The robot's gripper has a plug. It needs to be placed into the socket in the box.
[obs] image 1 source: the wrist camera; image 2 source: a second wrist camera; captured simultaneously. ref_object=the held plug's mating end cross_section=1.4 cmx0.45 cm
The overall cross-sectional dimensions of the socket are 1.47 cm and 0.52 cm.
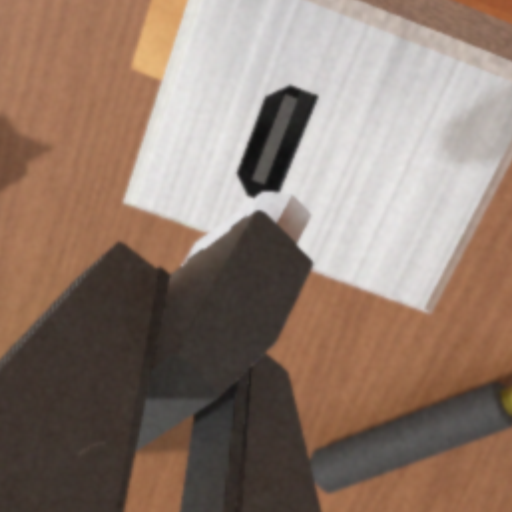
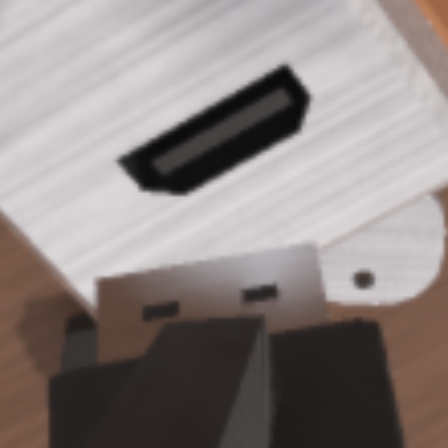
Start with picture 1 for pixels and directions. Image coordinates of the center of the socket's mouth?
(273, 144)

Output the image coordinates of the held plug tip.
(246, 233)

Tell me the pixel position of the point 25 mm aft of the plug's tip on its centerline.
(149, 400)

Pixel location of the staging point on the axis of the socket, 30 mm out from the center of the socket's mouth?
(222, 315)

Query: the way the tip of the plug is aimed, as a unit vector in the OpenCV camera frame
[0.22, -0.55, 0.81]

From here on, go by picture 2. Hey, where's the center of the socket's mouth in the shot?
(221, 138)

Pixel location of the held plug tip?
(211, 283)

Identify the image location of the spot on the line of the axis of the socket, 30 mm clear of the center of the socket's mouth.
(202, 412)

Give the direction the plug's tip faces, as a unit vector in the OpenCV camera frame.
[-0.19, -0.70, 0.69]

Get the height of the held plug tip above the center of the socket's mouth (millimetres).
17.1 mm

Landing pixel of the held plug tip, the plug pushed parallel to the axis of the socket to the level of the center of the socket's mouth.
(221, 139)

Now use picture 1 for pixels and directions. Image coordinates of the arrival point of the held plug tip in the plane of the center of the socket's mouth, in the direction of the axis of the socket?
(272, 143)

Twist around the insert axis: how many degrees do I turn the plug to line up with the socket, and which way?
26°, counterclockwise

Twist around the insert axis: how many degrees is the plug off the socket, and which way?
26°, clockwise

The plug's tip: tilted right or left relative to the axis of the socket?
Right

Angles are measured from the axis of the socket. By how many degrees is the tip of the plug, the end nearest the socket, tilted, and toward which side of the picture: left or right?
8° to the right

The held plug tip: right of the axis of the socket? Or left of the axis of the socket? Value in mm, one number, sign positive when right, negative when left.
-0.1

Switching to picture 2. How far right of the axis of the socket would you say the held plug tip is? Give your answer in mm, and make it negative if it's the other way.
0.0
